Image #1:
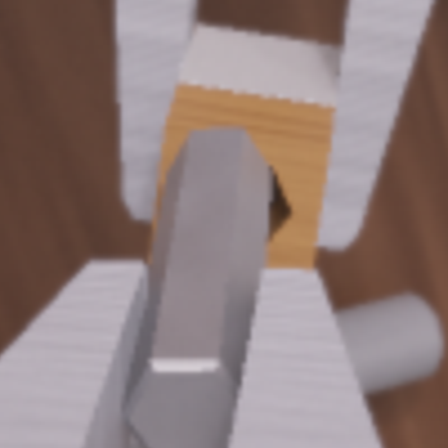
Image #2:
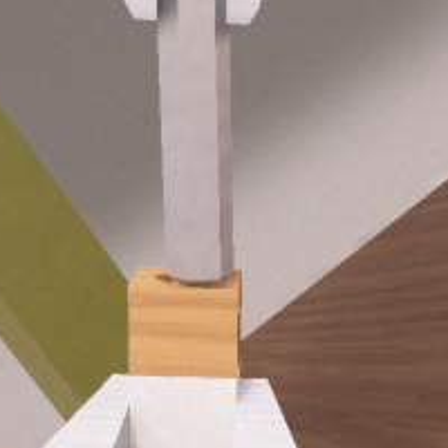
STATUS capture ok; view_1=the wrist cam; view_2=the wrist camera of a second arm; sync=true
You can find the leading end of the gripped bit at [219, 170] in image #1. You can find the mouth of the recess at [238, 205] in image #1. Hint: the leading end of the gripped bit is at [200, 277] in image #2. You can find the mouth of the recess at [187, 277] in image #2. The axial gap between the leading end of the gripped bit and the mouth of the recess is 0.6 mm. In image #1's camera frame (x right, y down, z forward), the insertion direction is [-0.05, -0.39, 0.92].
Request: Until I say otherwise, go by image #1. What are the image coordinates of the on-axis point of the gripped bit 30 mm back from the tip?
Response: [196, 346]
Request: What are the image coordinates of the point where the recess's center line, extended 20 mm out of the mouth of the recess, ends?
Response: [215, 321]
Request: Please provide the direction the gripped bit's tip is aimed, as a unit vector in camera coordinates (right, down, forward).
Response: [-0.08, -0.38, 0.92]
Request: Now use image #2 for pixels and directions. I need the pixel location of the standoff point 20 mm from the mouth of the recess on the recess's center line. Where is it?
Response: [188, 72]
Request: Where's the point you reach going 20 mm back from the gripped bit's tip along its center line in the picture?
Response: [194, 68]
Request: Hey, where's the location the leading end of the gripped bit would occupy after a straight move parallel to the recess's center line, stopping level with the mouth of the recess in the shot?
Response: [200, 283]
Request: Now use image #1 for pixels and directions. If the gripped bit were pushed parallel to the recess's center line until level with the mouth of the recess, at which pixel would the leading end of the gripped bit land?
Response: [220, 167]
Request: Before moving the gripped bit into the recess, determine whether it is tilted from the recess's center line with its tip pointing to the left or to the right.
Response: Left
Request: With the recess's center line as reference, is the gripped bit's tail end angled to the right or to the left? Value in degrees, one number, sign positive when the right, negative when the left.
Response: 2
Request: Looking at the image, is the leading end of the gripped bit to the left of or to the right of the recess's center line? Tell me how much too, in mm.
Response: Left, 1.7 mm
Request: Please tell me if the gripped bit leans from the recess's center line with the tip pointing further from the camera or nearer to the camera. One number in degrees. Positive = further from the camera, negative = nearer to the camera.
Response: 1
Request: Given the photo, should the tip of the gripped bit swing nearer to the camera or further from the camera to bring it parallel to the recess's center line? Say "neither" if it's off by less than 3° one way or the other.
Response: neither
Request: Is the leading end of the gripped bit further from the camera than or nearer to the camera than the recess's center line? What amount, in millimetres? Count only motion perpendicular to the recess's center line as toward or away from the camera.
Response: Nearer, 2.3 mm
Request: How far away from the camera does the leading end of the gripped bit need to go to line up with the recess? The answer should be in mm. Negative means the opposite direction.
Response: 2.3
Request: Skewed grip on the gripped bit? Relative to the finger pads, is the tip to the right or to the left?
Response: Left
